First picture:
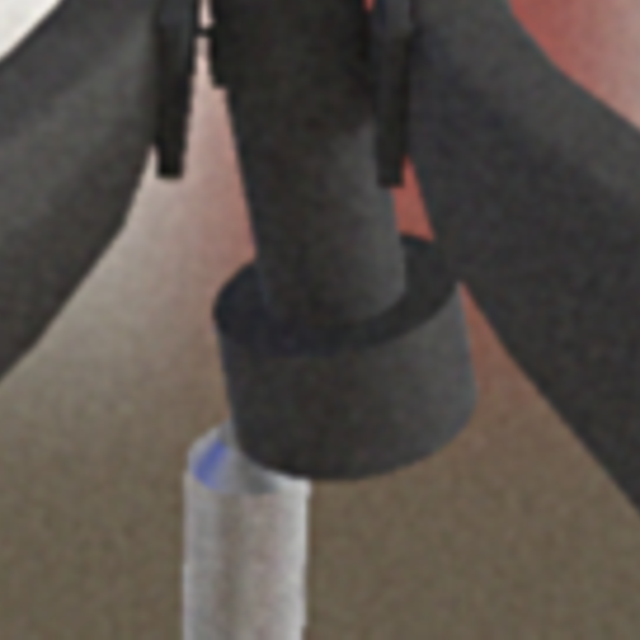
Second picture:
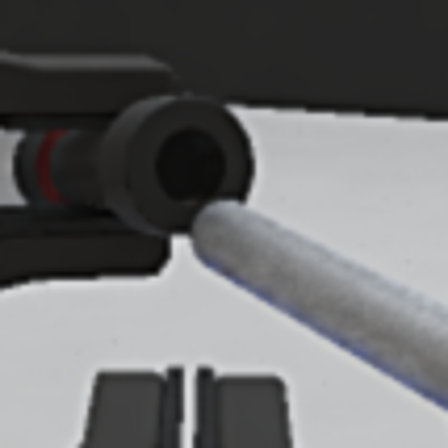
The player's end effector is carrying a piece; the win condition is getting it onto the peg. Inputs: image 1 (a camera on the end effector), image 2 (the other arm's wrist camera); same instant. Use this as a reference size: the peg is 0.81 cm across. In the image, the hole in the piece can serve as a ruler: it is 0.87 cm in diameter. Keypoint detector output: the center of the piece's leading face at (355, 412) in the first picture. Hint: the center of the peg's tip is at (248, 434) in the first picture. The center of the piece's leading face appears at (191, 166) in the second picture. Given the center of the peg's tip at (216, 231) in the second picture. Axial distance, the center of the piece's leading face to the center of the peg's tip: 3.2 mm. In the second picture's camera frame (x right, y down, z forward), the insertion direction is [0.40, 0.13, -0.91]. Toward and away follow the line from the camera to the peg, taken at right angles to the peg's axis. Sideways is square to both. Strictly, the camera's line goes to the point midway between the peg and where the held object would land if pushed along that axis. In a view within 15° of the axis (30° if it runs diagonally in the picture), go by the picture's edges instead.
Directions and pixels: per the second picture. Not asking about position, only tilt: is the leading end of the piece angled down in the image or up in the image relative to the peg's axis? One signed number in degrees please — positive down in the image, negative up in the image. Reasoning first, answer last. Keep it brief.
Leading end at (191, 166)
50 mm back along its center line: (55, 166)
If it were straight, that would be at (49, 97)
The difference has a component of 58.3 px down in the image
At about 7.3 px/mm, that's 58.3 / 7.3 = 8.0 mm
Its rear end leans asin(8.0 / 50) = 9° that way, so its leading end points up in the image
Answer: -9

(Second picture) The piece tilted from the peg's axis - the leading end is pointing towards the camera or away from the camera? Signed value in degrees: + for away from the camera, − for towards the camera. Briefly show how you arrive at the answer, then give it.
Leading end at (191, 166)
50 mm back along its center line: (55, 166)
If it were straight, that would be at (49, 97)
The difference has a component of 34.3 px away from the camera
At about 6.78 px/mm, that's 34.3 / 6.78 = 5.1 mm
Its rear end leans asin(5.1 / 50) = 6° that way, so its leading end points towards the camera
Answer: -6

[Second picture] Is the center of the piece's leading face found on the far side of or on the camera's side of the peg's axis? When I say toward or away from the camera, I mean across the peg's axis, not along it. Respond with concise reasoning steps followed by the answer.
The second picture: leading end at (191, 166), peg at (216, 231)
The first picture: leading end at (355, 412), peg at (248, 434)
Let g be the gap along the axis, d the offset away from the second picture's camera, and s the offset downward in the second picture
s ≈ -5.2 mm
In the second picture it looks 6.1 mm out along the axis: 0.46 g - 0.89 d - 0.02 s = 6.1
In the first picture it looks 1.5 mm out along the axis: 0.84 g + 0.48 d - 0.24 s = 1.5
Solving: g = 3.2 mm, d = -5.1 mm
Answer: Camera's side
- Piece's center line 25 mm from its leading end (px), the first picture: (295, 57)
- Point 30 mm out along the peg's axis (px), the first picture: (261, 12)
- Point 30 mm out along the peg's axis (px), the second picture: (122, 180)
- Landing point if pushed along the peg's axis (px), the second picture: (202, 171)
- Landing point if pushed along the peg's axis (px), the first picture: (353, 456)

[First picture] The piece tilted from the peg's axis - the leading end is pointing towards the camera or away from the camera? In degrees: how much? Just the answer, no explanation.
Towards, 1 degree
